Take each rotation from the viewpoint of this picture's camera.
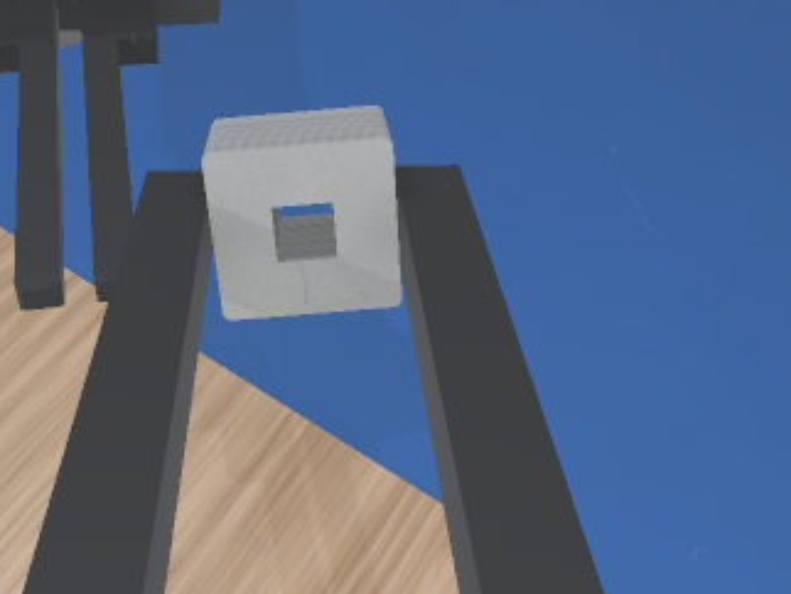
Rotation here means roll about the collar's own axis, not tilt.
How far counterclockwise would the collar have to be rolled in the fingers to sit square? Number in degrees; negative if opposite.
-4

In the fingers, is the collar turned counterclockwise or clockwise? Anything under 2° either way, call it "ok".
counterclockwise
